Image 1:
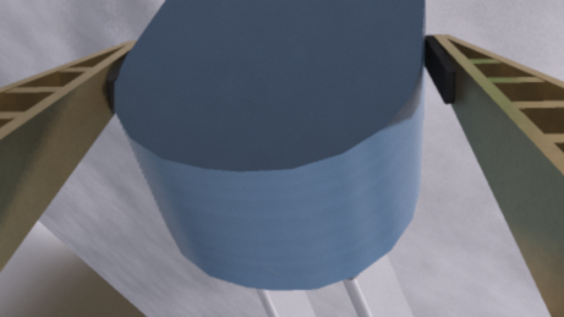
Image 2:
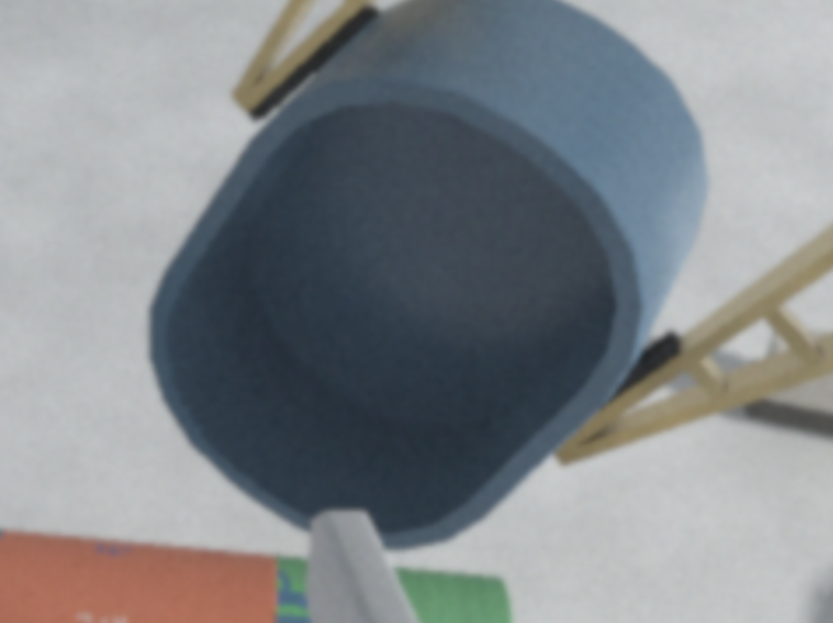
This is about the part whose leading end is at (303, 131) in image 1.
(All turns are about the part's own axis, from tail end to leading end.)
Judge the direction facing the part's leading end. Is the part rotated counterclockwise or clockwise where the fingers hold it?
counterclockwise

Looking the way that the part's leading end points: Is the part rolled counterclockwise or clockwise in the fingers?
clockwise

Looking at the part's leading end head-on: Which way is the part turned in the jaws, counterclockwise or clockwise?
counterclockwise

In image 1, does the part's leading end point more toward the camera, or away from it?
away
